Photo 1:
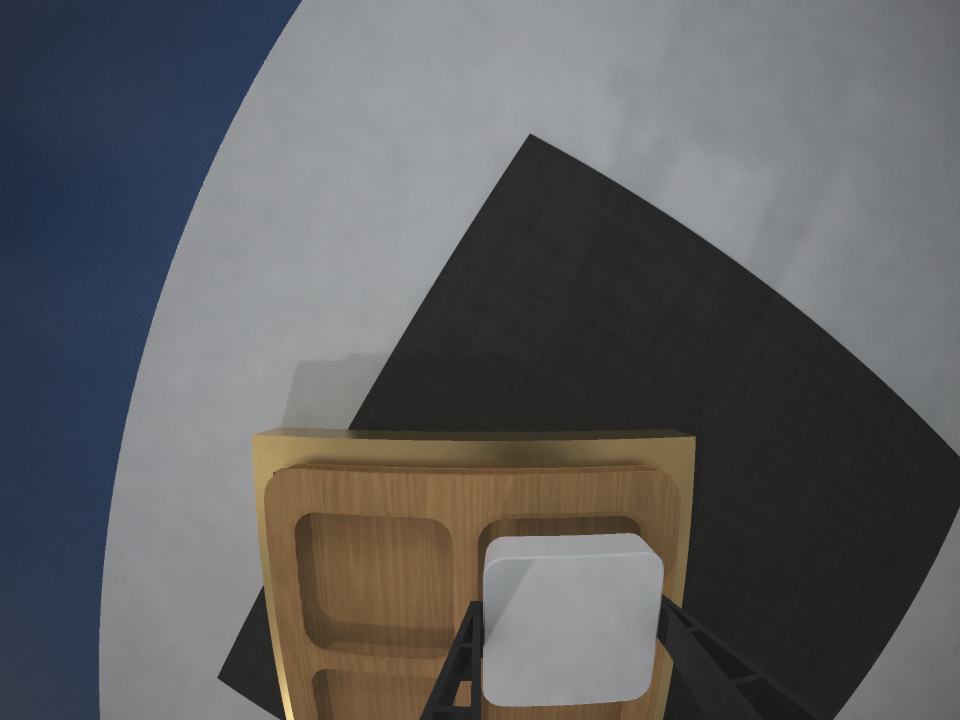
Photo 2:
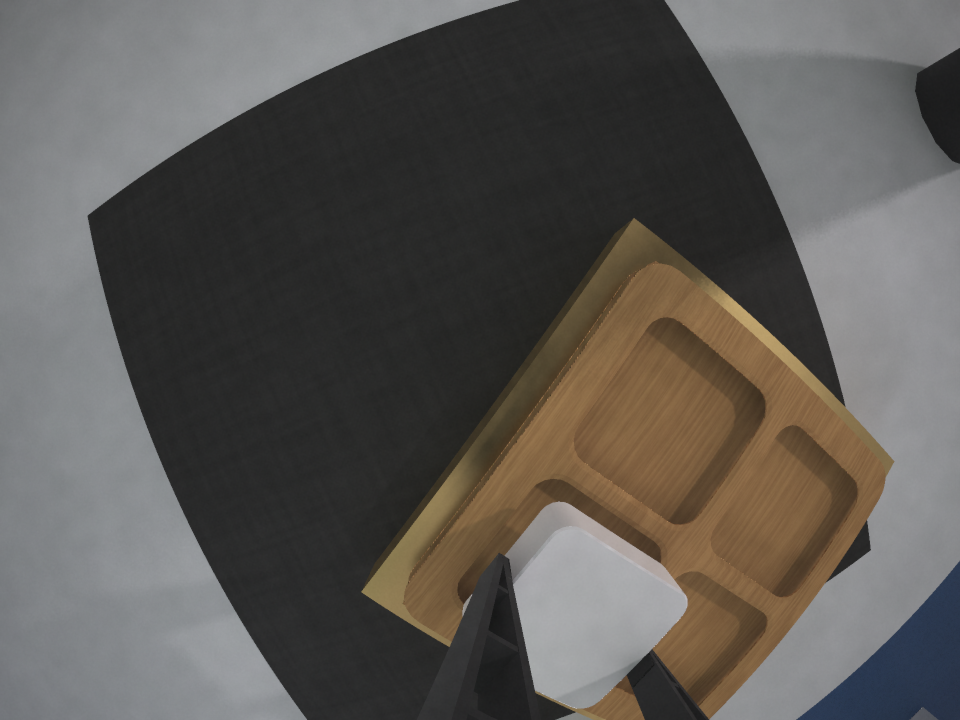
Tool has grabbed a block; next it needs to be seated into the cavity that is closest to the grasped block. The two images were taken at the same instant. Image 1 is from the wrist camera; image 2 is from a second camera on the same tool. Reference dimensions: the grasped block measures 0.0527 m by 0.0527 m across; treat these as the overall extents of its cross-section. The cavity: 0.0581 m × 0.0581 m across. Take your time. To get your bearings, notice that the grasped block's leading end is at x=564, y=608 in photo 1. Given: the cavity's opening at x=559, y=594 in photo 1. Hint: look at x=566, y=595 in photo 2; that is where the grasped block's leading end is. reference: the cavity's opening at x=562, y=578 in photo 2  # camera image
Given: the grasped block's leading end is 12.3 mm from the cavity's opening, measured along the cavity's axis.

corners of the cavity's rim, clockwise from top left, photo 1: x=477, y=519, x=644, y=514, x=631, y=655, x=478, y=662
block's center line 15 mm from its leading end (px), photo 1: x=570, y=628
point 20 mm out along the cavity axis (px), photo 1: x=567, y=620
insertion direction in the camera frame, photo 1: [0.02, 0.02, 1.00]
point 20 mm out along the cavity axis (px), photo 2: x=571, y=605
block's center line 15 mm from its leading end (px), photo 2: x=574, y=619
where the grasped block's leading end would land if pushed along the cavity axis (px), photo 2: x=561, y=579
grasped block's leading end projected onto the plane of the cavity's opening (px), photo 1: x=560, y=593
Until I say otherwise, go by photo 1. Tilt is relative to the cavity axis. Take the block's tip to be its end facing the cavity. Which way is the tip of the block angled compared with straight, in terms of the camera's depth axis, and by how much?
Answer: Away from the camera, 2°
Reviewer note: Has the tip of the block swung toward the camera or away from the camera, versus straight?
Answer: The tip has swung 2° away from the camera.
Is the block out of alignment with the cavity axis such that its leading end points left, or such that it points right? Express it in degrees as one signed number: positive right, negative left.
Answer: +1
